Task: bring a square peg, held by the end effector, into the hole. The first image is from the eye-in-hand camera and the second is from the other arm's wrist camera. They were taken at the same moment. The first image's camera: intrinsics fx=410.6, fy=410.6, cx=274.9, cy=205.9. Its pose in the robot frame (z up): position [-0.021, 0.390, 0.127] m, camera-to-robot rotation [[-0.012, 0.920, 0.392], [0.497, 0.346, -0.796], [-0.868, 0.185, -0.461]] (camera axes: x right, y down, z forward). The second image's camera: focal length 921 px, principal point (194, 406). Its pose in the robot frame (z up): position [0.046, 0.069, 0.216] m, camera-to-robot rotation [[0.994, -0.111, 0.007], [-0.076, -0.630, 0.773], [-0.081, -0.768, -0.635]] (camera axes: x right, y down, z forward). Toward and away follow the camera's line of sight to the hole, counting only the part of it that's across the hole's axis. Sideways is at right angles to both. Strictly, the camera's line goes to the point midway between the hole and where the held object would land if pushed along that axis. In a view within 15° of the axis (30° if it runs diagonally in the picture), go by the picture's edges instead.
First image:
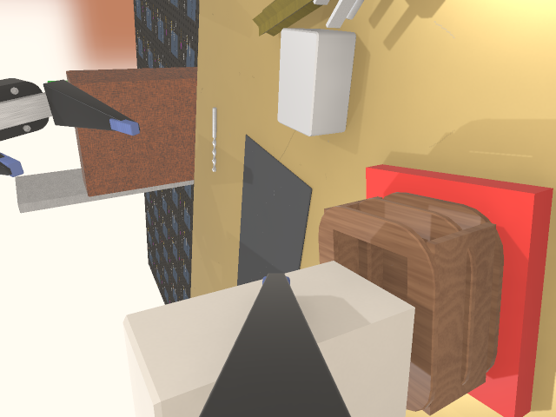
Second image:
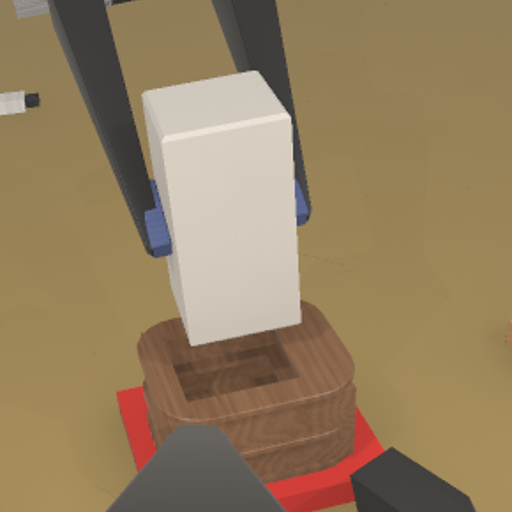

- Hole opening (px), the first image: (366, 291)
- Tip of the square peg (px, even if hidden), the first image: (369, 331)
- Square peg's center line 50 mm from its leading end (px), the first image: (217, 389)
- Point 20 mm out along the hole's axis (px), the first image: (318, 308)
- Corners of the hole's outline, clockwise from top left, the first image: (333, 229), (407, 257), (406, 363), (336, 316)
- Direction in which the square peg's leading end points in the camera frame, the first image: [0.87, -0.15, 0.46]
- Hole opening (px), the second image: (228, 356)
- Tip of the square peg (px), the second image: (233, 307)
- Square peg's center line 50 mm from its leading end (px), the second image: (218, 163)
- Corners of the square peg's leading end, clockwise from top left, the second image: (175, 290), (269, 271), (296, 324), (194, 346)
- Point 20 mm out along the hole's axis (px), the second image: (224, 303)
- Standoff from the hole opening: 9.8 mm
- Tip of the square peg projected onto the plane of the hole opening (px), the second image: (235, 332)
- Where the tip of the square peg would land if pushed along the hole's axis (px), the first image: (393, 321)

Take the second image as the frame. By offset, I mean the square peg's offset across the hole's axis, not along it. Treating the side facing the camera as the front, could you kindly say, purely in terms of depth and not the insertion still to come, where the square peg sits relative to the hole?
Behind it

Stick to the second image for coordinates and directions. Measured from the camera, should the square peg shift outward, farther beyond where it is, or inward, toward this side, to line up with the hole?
Inward

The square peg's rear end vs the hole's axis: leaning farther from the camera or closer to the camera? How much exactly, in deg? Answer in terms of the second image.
Closer, 1 degree

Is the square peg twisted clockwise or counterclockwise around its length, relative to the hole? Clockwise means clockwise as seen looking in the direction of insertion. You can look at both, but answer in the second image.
Clockwise
